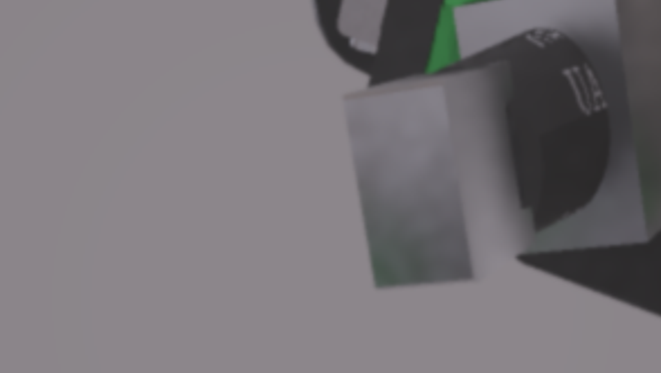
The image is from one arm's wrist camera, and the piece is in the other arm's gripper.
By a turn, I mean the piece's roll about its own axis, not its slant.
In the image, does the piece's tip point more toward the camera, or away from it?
Toward
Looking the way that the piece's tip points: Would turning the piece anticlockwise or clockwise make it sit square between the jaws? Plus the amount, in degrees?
26.8° anticlockwise
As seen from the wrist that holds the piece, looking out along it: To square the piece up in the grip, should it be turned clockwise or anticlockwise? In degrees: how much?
26.8° anticlockwise
